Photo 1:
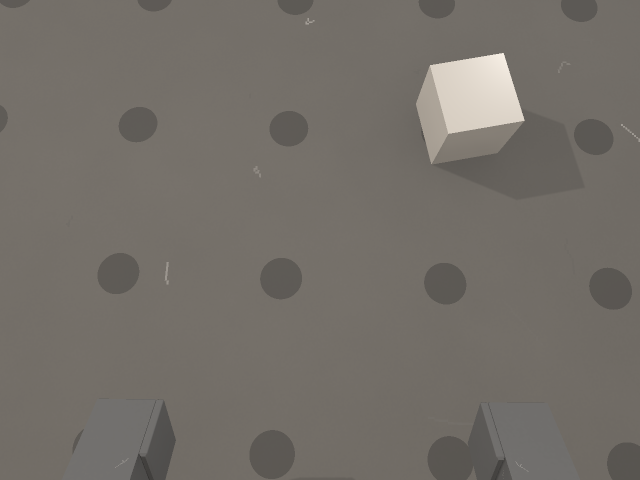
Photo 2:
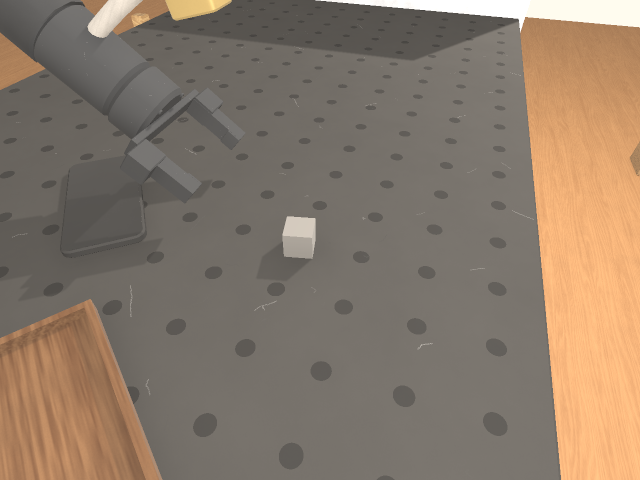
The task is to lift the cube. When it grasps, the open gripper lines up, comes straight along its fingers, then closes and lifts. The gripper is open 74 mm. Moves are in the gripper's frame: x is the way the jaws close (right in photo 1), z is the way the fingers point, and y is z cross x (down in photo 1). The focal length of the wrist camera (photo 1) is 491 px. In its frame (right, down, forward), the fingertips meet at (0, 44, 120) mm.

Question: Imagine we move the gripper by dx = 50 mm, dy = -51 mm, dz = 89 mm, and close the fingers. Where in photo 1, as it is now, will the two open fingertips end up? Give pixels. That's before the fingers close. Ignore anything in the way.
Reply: (363, 90) and (589, 92)

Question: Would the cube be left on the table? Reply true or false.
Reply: false

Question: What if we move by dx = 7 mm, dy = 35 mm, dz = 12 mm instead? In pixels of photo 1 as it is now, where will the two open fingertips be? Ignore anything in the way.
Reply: (224, 452) and (466, 455)
